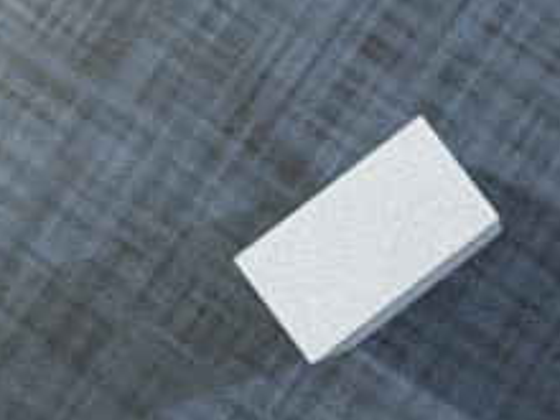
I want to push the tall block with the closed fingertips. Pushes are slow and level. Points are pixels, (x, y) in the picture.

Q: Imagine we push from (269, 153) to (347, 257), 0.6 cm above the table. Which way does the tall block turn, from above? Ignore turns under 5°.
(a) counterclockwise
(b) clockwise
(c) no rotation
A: a
